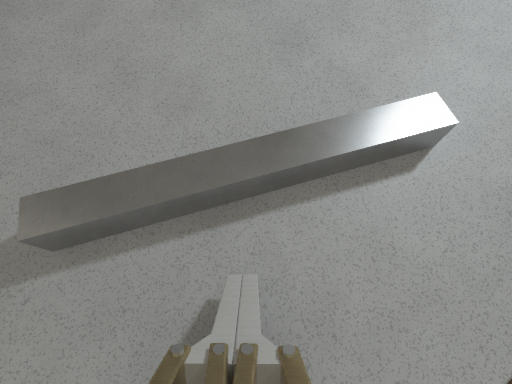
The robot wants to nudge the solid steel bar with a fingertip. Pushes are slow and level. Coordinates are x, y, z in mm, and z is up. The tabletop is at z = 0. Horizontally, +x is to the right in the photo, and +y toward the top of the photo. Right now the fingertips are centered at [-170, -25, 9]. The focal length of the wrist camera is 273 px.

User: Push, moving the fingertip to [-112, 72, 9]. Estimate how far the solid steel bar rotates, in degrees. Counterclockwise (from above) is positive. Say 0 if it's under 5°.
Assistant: 11

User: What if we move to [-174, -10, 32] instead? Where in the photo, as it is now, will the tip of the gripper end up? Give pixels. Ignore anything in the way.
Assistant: [233, 251]

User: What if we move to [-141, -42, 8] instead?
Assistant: [296, 321]

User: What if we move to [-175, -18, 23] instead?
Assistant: [231, 271]

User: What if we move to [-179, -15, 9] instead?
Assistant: [227, 269]
